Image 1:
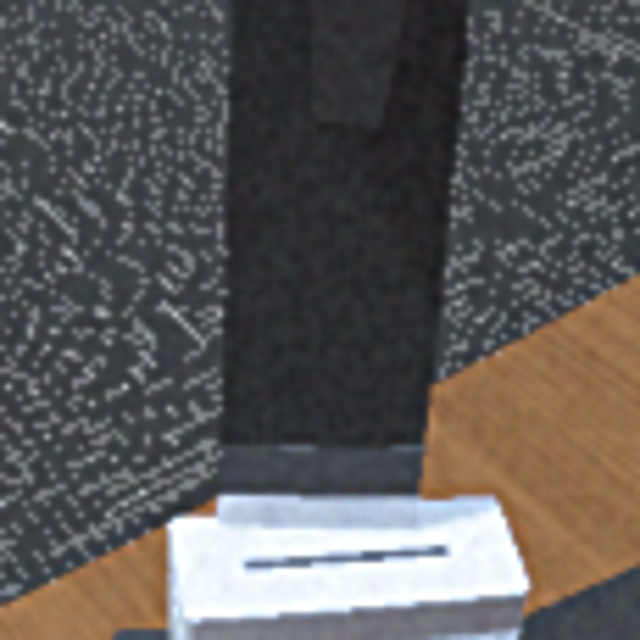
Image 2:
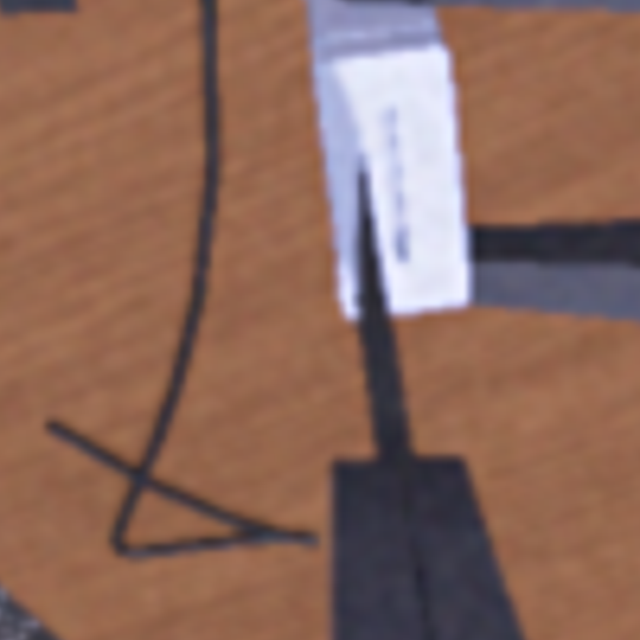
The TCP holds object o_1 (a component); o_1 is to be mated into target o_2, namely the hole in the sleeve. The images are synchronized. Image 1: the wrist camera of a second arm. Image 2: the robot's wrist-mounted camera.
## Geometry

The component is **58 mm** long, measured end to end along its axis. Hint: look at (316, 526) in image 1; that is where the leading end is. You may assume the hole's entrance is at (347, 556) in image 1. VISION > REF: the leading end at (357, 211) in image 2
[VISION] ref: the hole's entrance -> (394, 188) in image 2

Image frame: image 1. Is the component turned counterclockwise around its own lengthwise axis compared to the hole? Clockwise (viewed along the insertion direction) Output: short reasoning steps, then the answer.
Across its leading end, its midline runs from (219, 523) to (413, 528)
Matched to the hole, that would run from (220, 533) to (411, 519)
So it's rolled about 8° clockwise
So: No
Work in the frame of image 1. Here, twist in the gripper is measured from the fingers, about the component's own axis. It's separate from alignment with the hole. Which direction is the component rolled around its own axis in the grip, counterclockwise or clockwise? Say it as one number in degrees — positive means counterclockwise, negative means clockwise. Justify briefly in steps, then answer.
Across its leading end, its midline runs from (219, 523) to (413, 528)
Square in the fingers, that would run from (219, 524) to (413, 528)
So it's rolled about 1° clockwise
So: -1
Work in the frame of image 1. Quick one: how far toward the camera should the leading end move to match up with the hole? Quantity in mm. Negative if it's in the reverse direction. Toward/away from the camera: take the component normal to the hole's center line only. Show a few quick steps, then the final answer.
Image 1: leading end at (316, 526), hole at (347, 556)
Image 2: leading end at (357, 211), hole at (394, 188)
Let g be the gap along the axis, d the offset away from image 1's camera, and s the offset to the right in image 1
s ≈ -3.2 mm
In image 1 it looks 2.6 mm out along the axis: 0.74 g + 0.67 d + 0.01 s = 2.6
In image 2 it looks -4.5 mm across the axis (right is positive): -0.96 d + 0.29 s = -4.5
Solving: g = 0.2 mm, d = 3.7 mm
So: 3.7
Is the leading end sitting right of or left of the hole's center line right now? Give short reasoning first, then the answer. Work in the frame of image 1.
Leading end at (316, 526), hole at (347, 556)
Gap along the axis ≈ 0.2 mm
Pushed straight in, it lands at (316, 527)
Its miss has a component of 33.2 px left
Scale that way ≈ 10.52 px/mm
Offset = 33.2 / 10.52 = 3.2 mm
So: Left
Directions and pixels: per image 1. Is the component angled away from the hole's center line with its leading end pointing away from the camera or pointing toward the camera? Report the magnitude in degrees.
0°
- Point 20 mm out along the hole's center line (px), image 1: (362, 386)
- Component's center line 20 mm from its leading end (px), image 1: (329, 357)
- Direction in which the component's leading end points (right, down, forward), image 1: [-0.01, 0.86, 0.50]
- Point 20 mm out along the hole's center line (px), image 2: (413, 288)
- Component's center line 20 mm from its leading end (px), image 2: (372, 313)
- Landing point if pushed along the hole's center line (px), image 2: (357, 210)
